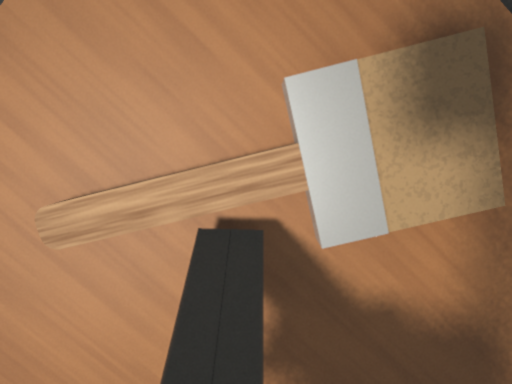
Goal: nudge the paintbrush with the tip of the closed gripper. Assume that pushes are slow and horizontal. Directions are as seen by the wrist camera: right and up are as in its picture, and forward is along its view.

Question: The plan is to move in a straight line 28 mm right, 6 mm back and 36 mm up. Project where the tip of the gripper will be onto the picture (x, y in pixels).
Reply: (304, 149)

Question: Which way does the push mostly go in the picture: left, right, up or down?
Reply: up

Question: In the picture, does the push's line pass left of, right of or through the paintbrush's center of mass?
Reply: Left of it

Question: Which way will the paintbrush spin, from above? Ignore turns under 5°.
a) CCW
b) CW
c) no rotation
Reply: b
